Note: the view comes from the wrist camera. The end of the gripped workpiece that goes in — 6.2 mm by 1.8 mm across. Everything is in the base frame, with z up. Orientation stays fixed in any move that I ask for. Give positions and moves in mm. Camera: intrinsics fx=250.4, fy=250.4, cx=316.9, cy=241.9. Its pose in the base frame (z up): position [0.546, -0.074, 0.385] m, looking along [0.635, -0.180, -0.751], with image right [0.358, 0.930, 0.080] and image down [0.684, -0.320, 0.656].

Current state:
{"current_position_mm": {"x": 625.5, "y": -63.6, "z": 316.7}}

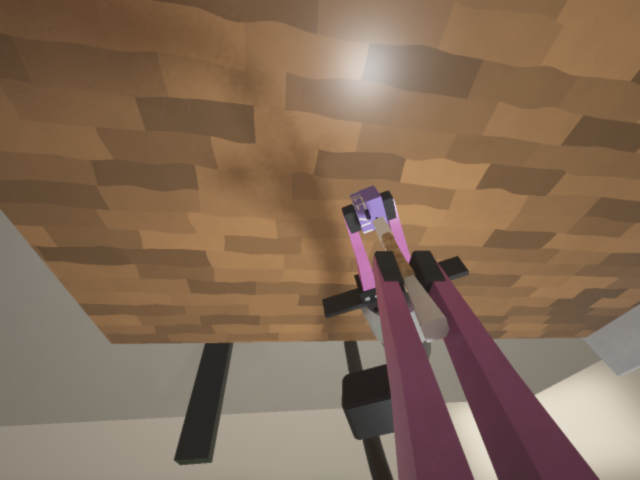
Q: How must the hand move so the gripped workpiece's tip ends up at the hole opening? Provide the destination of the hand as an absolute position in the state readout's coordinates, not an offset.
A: {"x": 626.8, "y": -67.0, "z": 307.8}
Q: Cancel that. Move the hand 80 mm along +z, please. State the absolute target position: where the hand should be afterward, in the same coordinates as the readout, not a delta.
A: {"x": 625.5, "y": -63.6, "z": 396.7}
